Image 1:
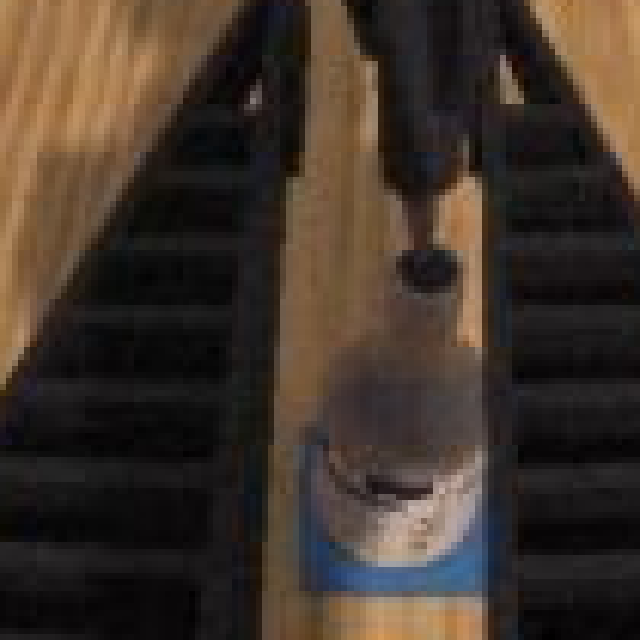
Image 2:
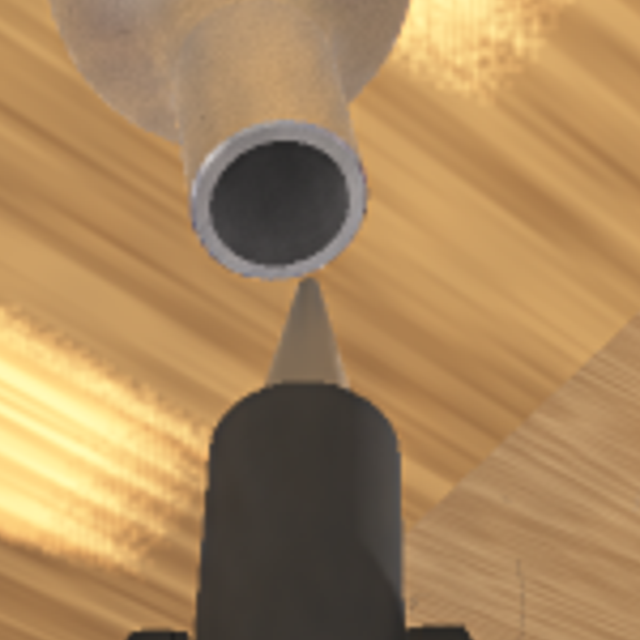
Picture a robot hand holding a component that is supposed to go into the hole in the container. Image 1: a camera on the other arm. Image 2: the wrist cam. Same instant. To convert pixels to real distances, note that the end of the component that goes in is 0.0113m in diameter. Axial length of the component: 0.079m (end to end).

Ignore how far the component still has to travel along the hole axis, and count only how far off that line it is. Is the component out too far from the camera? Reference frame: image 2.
Yes
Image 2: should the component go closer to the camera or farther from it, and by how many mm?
closer to the camera, 4.3 mm
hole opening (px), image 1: (427, 270)
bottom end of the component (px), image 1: (422, 258)
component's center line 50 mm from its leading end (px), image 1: (418, 85)
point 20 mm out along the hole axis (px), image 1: (435, 214)
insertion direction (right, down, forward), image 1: [-0.04, 0.73, 0.68]
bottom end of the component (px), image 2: (309, 287)
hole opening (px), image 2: (279, 205)
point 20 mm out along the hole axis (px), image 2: (302, 317)
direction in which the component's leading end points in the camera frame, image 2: [0.05, -0.75, 0.66]
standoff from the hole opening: 9.1 mm
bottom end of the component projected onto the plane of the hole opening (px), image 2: (298, 237)
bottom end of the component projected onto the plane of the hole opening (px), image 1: (419, 283)
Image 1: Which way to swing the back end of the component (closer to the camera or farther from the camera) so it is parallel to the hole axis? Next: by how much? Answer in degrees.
closer, 4.9°
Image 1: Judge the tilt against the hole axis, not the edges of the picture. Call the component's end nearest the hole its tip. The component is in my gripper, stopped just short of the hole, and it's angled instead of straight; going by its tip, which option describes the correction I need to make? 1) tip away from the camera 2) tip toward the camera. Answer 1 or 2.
1
